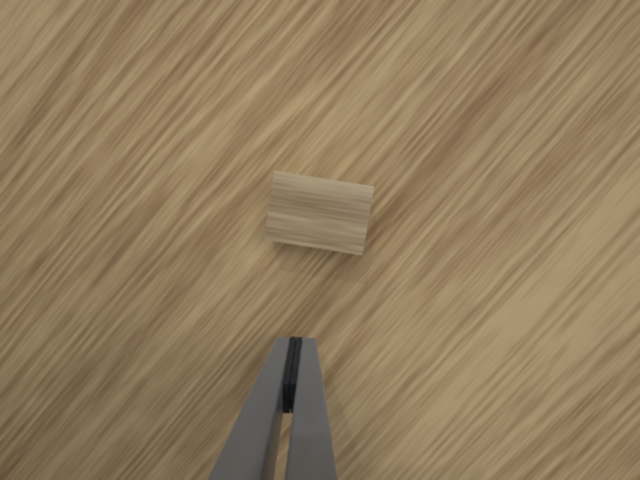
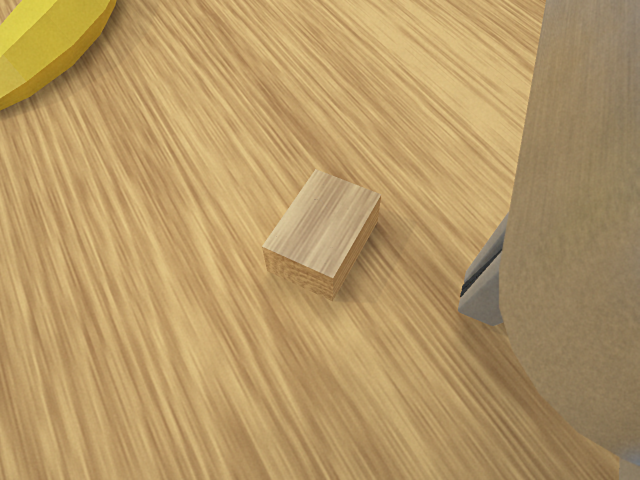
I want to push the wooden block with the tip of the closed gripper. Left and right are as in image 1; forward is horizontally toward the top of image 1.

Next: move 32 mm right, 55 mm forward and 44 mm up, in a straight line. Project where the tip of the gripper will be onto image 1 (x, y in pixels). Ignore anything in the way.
(400, 215)

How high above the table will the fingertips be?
53 mm

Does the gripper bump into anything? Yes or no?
No
